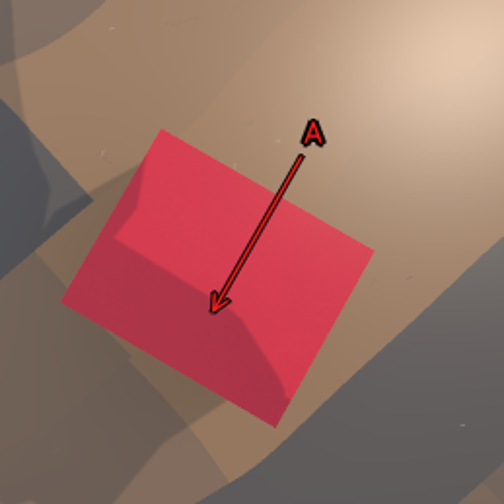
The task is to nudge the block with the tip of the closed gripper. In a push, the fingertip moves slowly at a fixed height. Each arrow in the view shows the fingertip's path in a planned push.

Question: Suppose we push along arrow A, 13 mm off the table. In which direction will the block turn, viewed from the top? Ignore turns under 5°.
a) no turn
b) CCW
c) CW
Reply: c
